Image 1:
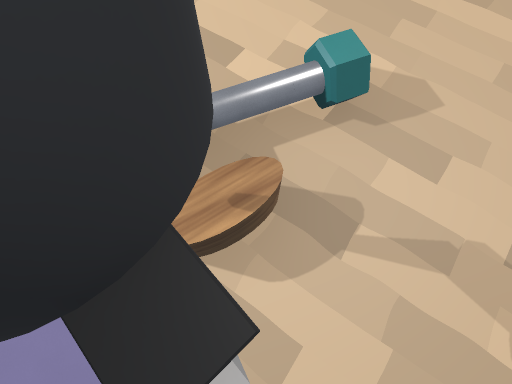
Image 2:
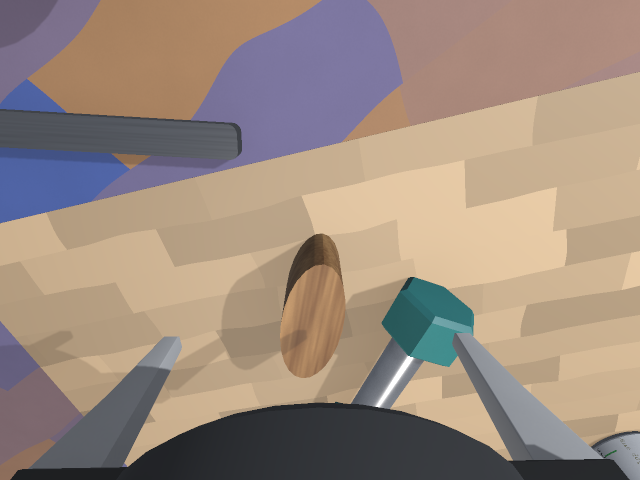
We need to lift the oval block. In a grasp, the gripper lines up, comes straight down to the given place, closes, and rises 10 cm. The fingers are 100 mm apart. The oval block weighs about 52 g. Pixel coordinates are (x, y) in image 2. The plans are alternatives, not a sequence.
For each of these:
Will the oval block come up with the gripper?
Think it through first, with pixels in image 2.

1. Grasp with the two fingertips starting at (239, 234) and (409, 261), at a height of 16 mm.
Way in: clear.
The fingers overlap it by 23 mm from their tips.
They meet a corner or a slope.
That's too steep for friction to hold.
Answer: No

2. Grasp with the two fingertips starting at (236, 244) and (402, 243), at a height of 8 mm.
Way in: clear.
The fingers overlap it by 31 mm from their tips.
They meet a corner or a slope.
That's too steep for friction to hold.
Answer: No

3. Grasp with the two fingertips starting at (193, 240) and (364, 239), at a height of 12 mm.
Way in: clear.
The fingers overlap it by 27 mm from their tips.
They only catch its edge, so the first finger pushes it aside.
Answer: No
